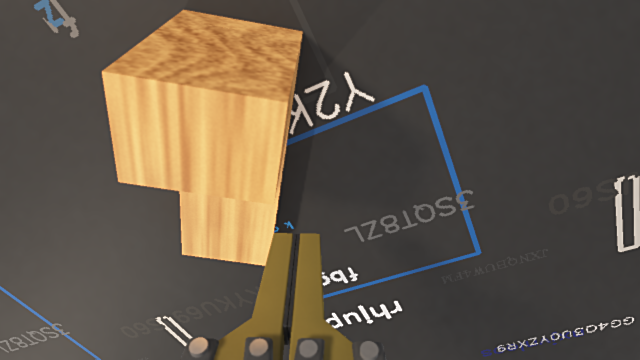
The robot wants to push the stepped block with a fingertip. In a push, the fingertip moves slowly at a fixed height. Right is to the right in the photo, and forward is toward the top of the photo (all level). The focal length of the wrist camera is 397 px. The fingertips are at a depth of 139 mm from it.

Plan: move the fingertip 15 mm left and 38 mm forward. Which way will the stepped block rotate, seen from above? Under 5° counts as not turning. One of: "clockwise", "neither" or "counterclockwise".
counterclockwise
